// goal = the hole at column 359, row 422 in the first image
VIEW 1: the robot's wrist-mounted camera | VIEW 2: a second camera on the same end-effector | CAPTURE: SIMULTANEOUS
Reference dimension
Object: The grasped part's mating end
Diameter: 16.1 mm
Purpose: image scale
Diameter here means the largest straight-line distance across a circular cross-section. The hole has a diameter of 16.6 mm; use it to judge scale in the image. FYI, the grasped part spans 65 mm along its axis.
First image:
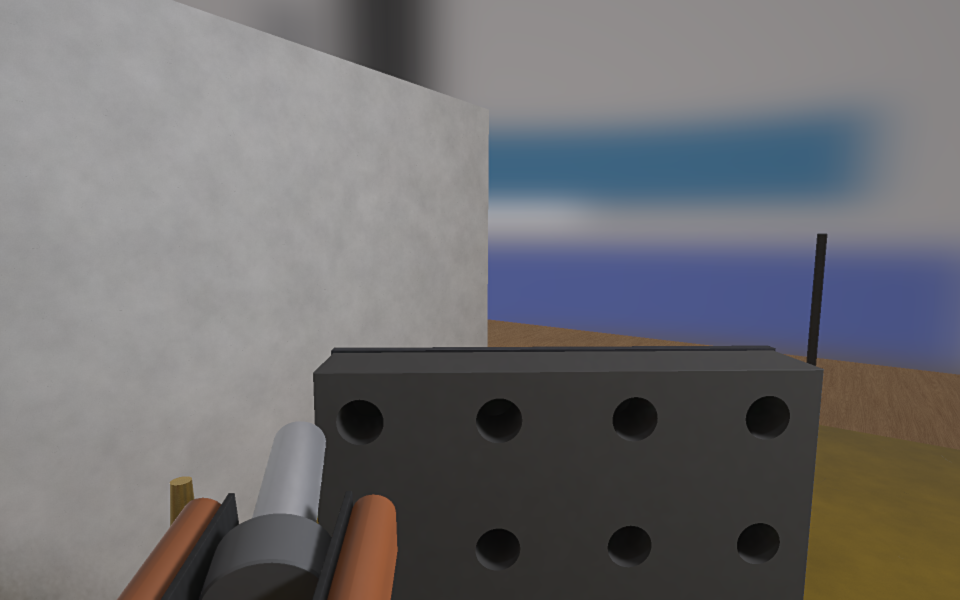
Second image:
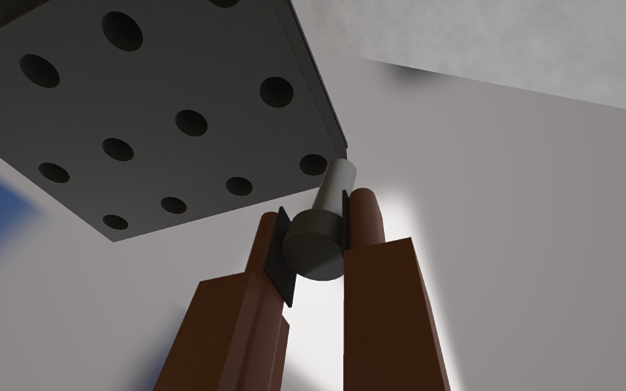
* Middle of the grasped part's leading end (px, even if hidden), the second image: (342, 169)
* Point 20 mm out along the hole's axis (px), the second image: (313, 189)
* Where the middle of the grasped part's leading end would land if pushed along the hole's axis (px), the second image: (341, 155)
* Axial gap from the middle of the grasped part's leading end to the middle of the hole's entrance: 11.9 mm
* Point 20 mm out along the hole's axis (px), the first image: (348, 445)
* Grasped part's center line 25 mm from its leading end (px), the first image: (290, 489)
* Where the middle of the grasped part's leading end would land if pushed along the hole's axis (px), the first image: (310, 426)
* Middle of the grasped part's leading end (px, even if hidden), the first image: (300, 439)
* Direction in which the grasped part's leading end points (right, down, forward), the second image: [0.24, -0.60, 0.77]
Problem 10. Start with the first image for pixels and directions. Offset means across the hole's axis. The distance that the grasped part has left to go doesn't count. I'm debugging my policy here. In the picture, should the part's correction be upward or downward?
Upward
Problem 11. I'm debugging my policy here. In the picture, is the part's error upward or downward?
Downward
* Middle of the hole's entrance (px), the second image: (313, 165)
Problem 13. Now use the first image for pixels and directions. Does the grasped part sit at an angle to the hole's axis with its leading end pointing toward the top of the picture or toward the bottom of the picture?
Up
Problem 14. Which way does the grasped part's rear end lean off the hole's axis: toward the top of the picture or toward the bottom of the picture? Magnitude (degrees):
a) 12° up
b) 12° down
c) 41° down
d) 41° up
b
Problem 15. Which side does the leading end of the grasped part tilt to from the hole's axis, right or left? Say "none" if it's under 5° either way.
Left
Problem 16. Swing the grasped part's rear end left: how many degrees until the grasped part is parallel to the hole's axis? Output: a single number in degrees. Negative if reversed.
9
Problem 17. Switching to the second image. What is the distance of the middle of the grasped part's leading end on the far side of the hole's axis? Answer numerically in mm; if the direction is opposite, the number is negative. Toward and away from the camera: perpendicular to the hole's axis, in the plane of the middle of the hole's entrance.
-6.6
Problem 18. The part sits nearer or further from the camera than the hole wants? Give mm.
Nearer, 6.6 mm.
